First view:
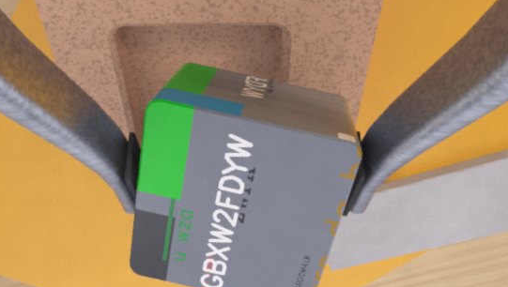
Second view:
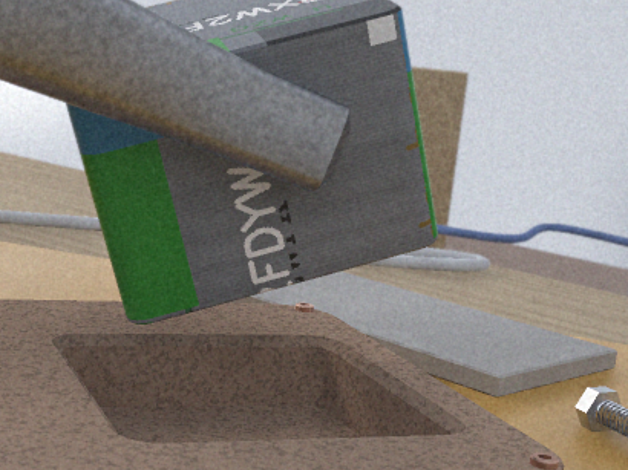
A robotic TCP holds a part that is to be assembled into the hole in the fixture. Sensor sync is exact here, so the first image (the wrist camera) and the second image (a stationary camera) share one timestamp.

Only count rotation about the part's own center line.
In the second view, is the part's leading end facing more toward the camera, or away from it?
away

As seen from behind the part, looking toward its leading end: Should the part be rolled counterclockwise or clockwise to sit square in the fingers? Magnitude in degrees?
11° counterclockwise

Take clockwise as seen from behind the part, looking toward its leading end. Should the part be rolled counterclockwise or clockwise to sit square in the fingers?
counterclockwise

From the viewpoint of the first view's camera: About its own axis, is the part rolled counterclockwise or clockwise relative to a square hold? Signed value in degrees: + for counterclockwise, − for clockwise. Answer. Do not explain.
-11

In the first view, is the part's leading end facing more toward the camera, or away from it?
away

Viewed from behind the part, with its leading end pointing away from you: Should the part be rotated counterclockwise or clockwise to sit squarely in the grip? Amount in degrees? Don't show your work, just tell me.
11° counterclockwise
